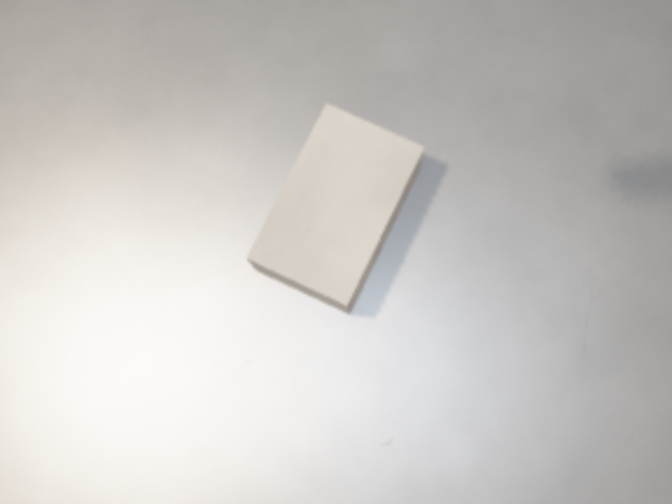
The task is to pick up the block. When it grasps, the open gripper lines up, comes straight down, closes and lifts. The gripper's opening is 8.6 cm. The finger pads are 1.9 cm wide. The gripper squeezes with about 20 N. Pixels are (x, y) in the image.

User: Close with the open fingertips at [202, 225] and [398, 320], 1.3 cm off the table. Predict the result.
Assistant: It's held firmly, and lifts cleanly.
